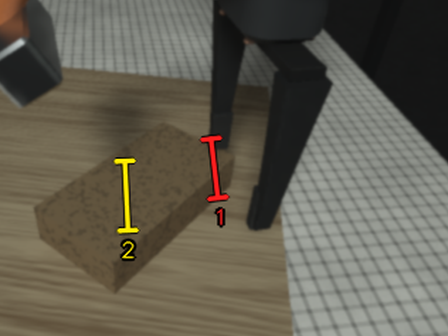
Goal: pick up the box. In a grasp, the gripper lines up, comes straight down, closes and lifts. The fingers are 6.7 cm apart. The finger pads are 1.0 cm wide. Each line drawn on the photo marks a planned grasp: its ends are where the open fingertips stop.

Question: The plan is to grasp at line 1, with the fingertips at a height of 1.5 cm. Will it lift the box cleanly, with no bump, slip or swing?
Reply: No
